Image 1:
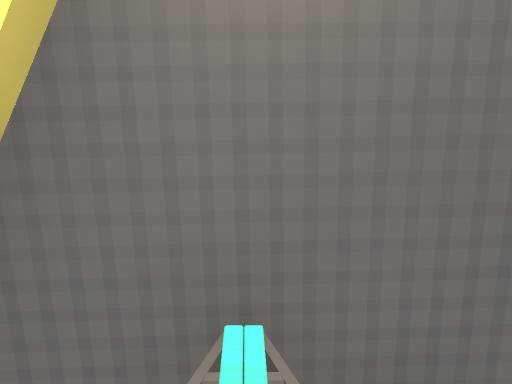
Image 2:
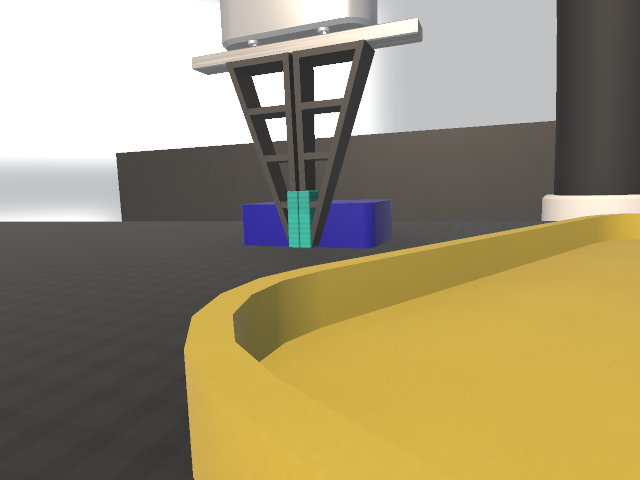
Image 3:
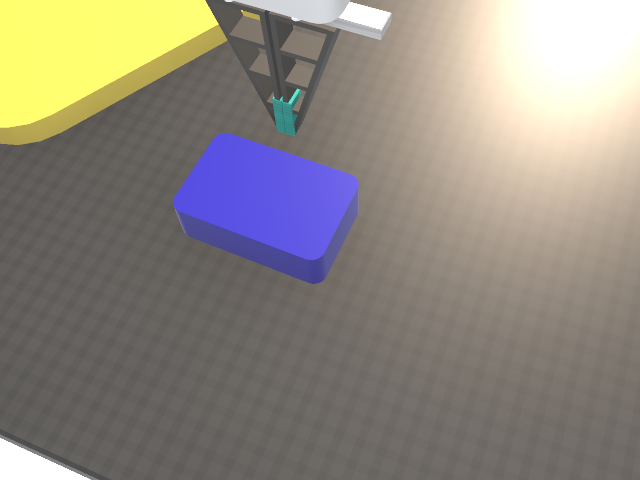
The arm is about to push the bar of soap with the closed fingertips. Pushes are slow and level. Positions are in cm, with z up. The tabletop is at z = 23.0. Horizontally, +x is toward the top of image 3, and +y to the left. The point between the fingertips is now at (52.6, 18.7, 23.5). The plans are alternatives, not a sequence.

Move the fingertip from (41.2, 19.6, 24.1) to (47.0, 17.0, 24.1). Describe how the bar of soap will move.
It slides, and turns counterclockwise by about 40° (seen from above).

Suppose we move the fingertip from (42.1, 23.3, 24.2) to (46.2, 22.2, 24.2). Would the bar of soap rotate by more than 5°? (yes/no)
yes

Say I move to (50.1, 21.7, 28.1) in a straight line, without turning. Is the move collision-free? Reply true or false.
true

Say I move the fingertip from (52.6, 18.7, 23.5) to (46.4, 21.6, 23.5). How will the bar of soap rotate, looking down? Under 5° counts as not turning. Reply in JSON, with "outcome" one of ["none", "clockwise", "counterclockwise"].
{"outcome": "counterclockwise"}

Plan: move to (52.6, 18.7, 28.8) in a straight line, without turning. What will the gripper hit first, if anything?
Nothing

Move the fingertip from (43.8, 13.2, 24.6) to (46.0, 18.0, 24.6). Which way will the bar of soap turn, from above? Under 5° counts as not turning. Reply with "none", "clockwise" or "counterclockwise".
none

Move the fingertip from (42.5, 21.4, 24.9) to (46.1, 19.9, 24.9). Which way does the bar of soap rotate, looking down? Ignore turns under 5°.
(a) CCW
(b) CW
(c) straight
c

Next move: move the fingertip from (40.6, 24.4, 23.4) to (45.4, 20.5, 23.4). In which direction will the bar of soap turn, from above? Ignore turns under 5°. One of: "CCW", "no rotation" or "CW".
no rotation

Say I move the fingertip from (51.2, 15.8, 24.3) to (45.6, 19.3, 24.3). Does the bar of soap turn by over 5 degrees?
Yes

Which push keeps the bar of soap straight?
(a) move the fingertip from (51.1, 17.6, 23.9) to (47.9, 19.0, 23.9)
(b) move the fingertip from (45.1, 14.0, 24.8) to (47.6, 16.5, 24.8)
(a)
